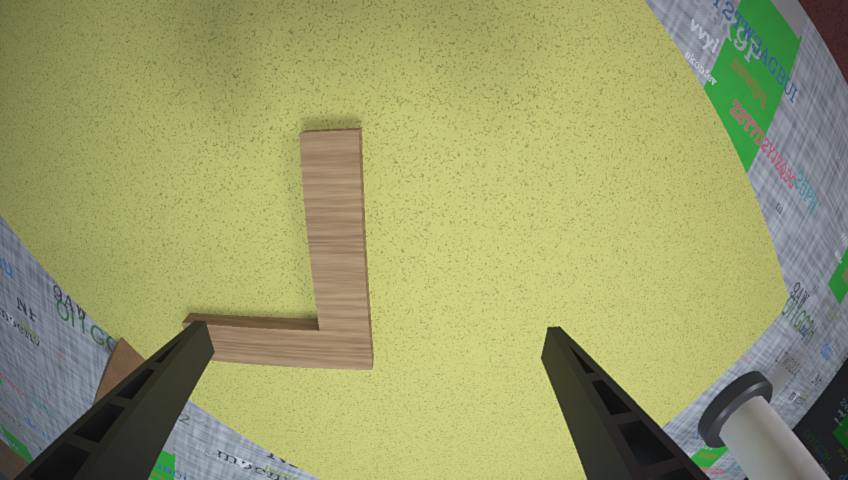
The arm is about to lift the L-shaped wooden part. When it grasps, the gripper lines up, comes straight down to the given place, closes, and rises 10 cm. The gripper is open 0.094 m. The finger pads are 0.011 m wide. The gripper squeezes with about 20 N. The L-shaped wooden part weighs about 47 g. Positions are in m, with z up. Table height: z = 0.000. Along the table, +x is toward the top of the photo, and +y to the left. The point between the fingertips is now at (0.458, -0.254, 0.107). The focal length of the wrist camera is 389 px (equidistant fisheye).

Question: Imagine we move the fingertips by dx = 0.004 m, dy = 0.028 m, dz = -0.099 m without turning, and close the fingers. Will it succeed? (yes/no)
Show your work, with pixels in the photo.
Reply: Open fingertips: (246, 215) and (428, 215)
Their height above the table: 0.007 m
Way in: clear.
The fingers overlap it by 0.005 m from their tips.
Width at the pads: 0.027 m
Once gripped, the pads press on it head-on.
Weight: about 47 g
Center of mass: (300, 297), 0.054 m horizontally from the middle of where it's gripped
The pads can hold that.
Answer: yes

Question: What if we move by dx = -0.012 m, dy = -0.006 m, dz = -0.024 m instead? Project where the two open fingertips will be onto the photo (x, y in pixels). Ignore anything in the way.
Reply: (260, 325) and (534, 328)

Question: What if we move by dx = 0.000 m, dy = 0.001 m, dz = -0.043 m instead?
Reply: (255, 271) and (507, 273)

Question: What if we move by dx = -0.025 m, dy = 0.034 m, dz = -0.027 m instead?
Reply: (183, 343) and (419, 357)
